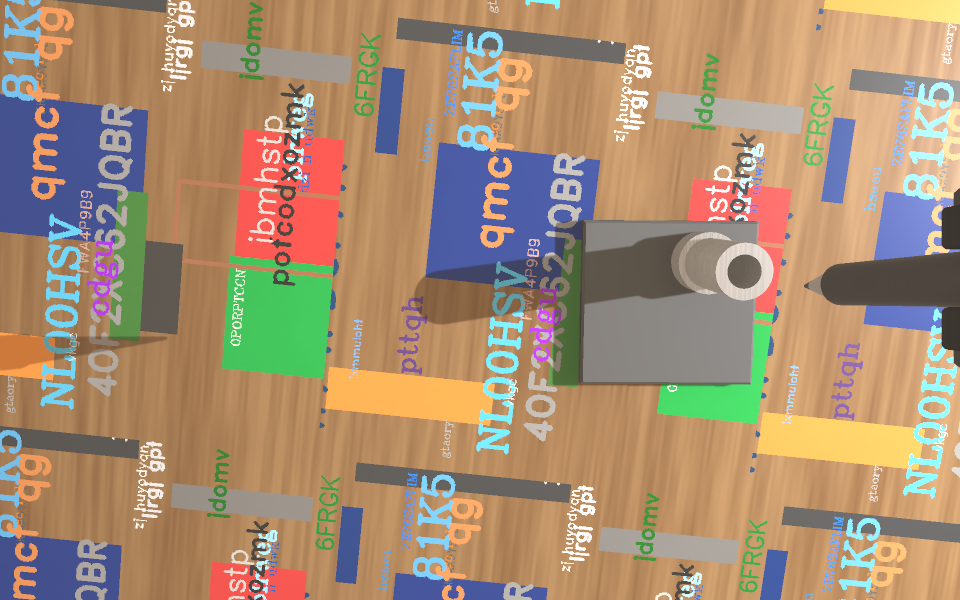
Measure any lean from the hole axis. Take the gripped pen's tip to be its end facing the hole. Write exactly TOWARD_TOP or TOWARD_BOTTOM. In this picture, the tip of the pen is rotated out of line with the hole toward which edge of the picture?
TOWARD_BOTTOM
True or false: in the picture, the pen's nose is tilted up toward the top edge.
False
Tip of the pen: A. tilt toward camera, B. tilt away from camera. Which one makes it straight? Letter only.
A
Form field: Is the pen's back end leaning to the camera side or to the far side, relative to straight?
The back end leans 2° to the camera side.
